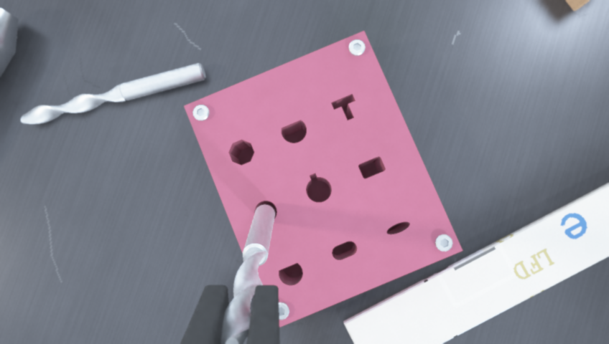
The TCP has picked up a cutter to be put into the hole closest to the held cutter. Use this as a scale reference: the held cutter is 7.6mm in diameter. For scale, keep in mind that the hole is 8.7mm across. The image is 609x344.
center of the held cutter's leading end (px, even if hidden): (265, 213)
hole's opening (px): (265, 211)
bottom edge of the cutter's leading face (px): (265, 220)
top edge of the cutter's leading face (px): (265, 205)
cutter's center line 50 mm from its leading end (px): (249, 278)
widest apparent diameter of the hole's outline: 23 px
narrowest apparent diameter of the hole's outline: 22 px
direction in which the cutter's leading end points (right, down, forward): [0.00, -0.26, 0.97]
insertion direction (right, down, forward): [0.04, 0.09, 1.00]
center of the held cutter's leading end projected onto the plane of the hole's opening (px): (265, 213)
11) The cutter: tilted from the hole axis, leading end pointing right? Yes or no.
no
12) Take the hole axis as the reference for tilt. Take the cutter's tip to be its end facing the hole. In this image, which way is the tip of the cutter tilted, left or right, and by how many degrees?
Left, 2 degrees
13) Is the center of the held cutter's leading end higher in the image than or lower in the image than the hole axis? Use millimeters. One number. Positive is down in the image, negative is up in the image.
0.6
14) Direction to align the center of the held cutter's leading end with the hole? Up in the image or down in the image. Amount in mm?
up, 0.6 mm
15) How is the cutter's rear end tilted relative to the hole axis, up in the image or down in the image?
down
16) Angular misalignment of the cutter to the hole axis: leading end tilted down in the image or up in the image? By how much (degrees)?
up, 20°
